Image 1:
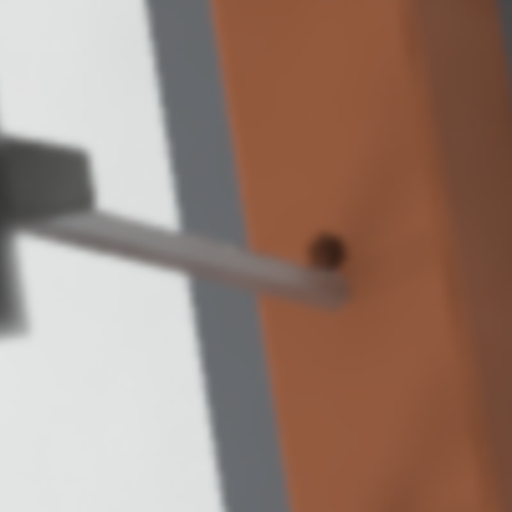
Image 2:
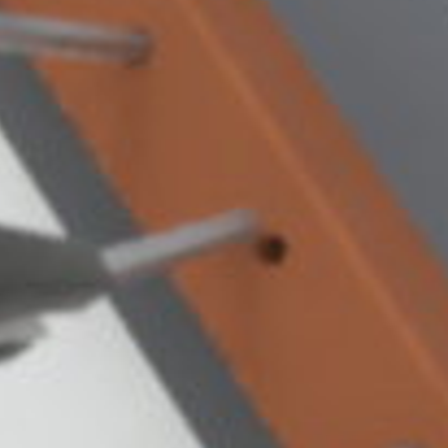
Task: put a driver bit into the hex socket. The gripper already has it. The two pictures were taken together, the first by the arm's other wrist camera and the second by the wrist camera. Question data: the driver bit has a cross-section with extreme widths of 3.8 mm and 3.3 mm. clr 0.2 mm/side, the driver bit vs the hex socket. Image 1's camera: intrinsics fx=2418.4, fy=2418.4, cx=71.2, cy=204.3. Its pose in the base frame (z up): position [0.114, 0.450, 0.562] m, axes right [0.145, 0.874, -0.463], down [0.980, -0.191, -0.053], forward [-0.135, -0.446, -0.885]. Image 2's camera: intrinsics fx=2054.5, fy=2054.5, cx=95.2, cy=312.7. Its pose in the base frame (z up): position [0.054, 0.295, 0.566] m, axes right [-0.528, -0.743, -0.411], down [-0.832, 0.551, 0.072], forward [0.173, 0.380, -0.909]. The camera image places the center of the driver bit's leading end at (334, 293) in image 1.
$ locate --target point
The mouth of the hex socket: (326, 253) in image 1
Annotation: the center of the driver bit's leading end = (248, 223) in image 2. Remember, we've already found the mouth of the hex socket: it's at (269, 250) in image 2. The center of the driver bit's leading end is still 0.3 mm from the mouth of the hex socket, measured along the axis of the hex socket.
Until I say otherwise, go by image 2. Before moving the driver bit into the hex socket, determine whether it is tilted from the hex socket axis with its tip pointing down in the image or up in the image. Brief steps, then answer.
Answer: Tip at (248, 223)
30 mm back along its center line: (161, 251)
If it were straight, that would be at (148, 232)
The difference has a component of 20.0 px down in the image
At about 9.73 px/mm, that's 20.0 / 9.73 = 2.1 mm
Its tail end leans asin(2.1 / 30) = 4° that way, so its tip points up in the image
Answer: up
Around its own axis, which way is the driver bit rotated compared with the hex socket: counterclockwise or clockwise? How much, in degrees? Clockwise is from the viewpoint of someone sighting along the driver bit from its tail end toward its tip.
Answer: Unclear from this view: probably between 14 degrees clockwise and 19 degrees counterclockwise. I'd look again from closer, or from another side.
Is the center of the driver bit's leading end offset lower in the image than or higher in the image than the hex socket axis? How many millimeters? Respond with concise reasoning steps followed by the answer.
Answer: Tip at (248, 223), hex socket at (269, 250)
Gap along the axis ≈ 0.3 mm
Pushed straight in, it lands at (249, 223)
Its miss has a component of 29.1 px up in the image
Scale that way ≈ 8.61 px/mm
Offset = 29.1 / 8.61 = 3.4 mm
Answer: 3.4 mm higher
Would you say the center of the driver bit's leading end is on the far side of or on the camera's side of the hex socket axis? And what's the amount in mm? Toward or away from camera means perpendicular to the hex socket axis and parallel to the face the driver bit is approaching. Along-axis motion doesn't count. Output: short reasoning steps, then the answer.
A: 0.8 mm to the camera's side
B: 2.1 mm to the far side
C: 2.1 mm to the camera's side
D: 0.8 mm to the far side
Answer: Image 2: tip at (248, 223), hex socket at (269, 250)
Image 1: tip at (334, 293), hex socket at (326, 253)
Let g be the gap along the axis, d the offset away from image 2's camera, and s the offset downward in image 2
s ≈ -3.4 mm
In image 2 it looks 2.0 mm out along the axis: 0.34 g + 0.94 d + 0.02 s = 2.0
In image 1 it looks -1.1 mm out along the axis: 0.37 g - 0.91 d - 0.2 s = -1.1
Solving: g = 0.3 mm, d = 2.1 mm
Answer: B
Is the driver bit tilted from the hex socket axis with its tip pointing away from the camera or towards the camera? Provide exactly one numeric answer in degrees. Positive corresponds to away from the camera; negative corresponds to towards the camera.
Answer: +2
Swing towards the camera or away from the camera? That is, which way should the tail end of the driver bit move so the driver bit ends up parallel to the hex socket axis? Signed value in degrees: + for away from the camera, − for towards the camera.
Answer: +2
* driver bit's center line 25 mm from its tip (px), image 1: (226, 265)
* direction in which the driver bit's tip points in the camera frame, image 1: [0.48, 0.13, 0.87]
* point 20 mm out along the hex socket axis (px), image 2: (207, 258)
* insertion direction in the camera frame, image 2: [0.41, -0.07, 0.91]
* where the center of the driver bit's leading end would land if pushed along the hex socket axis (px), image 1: (335, 293)
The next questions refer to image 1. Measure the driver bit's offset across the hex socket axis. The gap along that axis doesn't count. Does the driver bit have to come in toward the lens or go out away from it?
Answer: out
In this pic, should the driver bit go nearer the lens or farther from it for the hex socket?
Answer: Farther
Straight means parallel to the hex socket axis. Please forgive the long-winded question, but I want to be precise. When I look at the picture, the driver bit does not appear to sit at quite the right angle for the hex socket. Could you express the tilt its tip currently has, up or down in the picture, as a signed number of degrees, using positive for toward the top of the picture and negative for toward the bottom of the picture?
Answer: -4°
